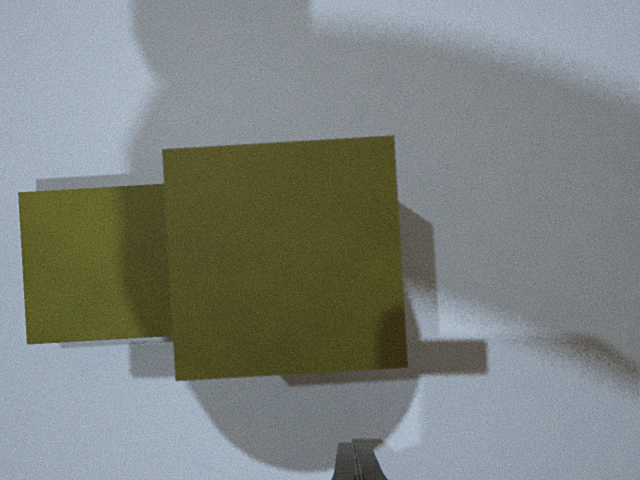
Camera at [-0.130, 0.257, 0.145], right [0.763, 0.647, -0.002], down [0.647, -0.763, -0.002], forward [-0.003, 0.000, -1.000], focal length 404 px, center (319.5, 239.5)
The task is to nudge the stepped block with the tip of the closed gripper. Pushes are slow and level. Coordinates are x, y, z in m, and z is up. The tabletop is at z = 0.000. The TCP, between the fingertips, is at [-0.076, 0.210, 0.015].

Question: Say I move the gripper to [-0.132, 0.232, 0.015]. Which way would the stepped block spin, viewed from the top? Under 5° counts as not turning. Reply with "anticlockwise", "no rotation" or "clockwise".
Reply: no rotation

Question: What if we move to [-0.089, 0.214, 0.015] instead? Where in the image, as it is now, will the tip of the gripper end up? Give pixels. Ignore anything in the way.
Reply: [332, 424]
